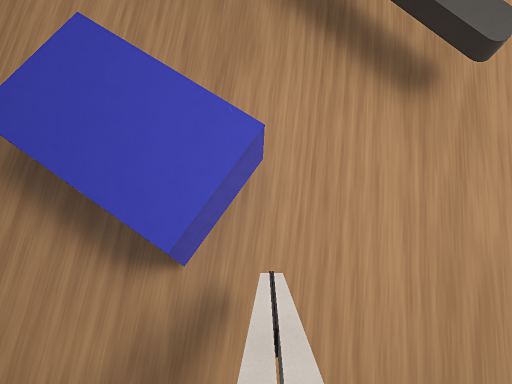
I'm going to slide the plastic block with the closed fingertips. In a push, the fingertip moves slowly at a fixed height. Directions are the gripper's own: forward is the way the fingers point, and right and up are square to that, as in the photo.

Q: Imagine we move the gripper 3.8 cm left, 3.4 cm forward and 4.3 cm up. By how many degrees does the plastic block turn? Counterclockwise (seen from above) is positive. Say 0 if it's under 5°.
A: 8

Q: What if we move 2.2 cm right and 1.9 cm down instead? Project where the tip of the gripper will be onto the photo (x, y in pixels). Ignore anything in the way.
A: (326, 325)

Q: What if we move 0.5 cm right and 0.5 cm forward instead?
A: (282, 276)
